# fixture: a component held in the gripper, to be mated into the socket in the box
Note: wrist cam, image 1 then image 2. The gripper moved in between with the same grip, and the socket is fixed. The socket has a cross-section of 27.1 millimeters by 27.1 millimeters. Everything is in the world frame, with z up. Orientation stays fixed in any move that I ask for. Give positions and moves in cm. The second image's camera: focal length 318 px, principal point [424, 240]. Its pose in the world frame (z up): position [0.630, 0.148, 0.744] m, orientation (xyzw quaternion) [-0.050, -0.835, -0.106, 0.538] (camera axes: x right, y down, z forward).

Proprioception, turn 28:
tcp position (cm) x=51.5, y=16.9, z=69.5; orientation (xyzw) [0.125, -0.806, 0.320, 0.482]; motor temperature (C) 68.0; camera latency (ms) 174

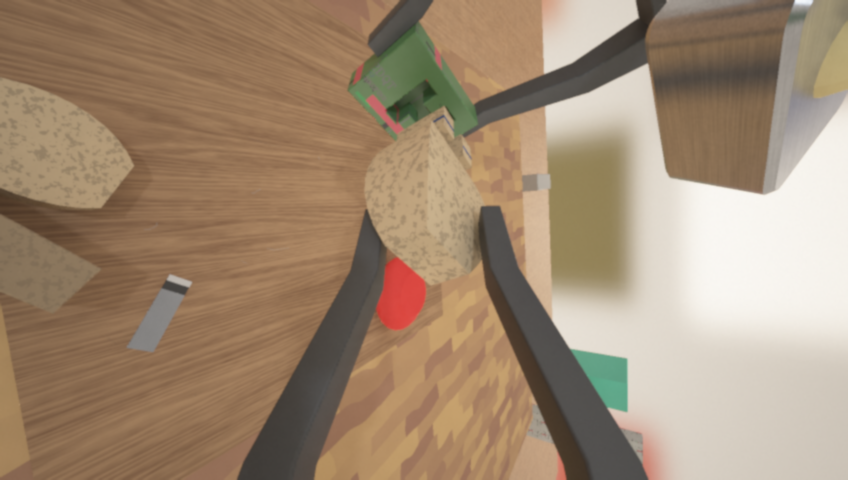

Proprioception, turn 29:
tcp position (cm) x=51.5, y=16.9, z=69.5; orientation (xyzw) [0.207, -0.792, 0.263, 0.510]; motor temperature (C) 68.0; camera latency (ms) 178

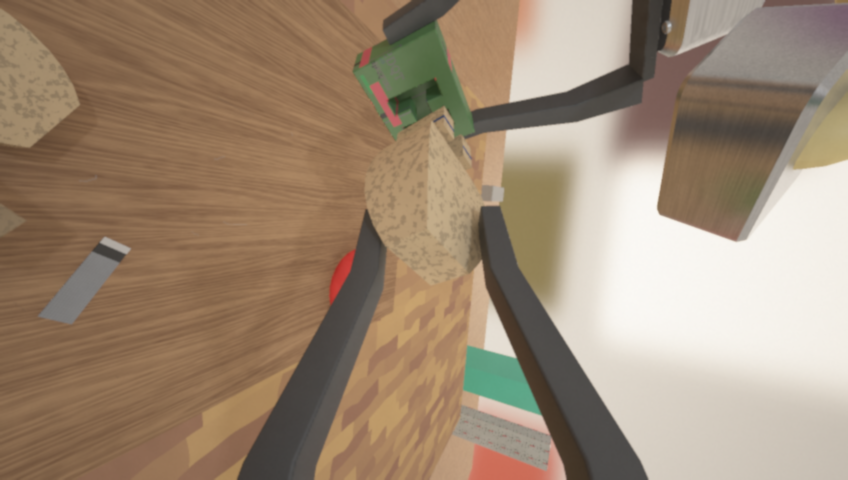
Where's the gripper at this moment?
x=51.5, y=16.9, z=69.5
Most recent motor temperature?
68.0 C
